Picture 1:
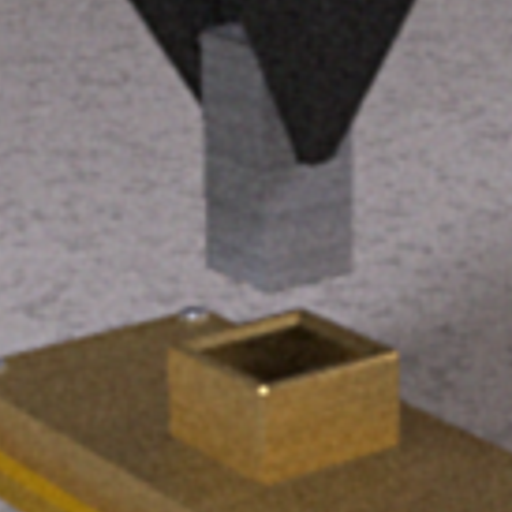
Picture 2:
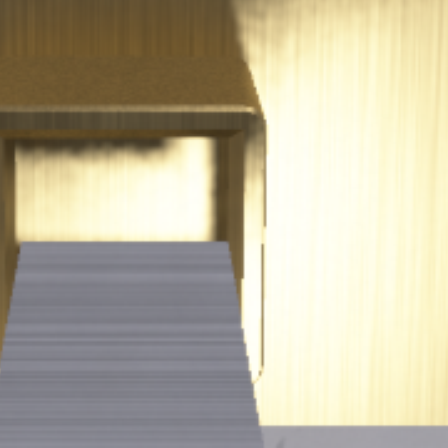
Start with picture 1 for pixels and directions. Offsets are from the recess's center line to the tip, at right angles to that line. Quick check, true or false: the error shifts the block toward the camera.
True
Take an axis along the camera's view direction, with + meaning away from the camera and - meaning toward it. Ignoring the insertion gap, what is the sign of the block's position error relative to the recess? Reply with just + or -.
-
